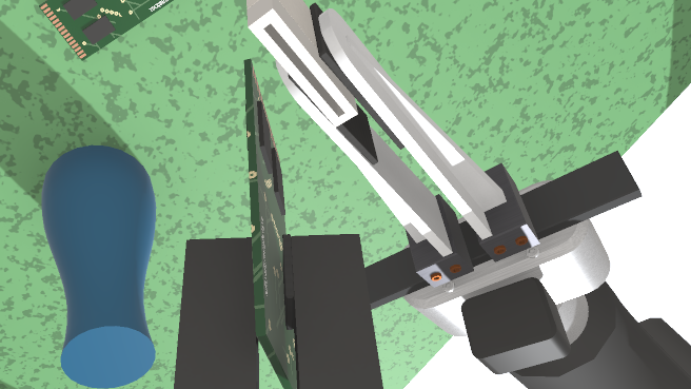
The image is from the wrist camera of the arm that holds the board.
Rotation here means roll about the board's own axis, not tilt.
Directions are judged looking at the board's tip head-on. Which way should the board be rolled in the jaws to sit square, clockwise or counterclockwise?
counterclockwise

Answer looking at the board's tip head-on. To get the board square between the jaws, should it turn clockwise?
no

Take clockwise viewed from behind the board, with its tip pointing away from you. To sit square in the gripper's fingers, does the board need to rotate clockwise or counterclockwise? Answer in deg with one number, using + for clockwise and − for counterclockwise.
+11.1

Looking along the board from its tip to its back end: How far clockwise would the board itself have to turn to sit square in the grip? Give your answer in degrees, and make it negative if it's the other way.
-11.1
